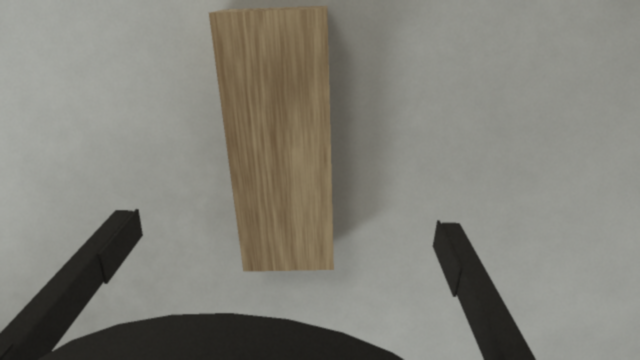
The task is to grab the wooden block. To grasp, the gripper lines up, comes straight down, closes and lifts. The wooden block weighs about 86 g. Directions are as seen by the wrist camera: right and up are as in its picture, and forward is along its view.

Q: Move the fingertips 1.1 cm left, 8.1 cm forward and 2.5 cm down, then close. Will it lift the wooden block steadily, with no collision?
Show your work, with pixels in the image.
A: Open fingertips: (185, 253) and (373, 261)
Their height above the table: 1.5 cm
Way in: clear.
The fingers overlap it by 1.0 cm from their tips.
Width at the pads: 4.6 cm
Once gripped, the pads press on it head-on.
Weight: about 86 g
Center of mass: (282, 148), 6.0 cm horizontally from the middle of where it's gripped
The pads can hold that.
Answer: Yes.

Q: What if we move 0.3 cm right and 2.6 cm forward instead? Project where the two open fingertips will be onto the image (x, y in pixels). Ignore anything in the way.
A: (176, 215) and (424, 225)

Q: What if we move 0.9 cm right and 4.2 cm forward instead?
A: (201, 212) and (429, 221)
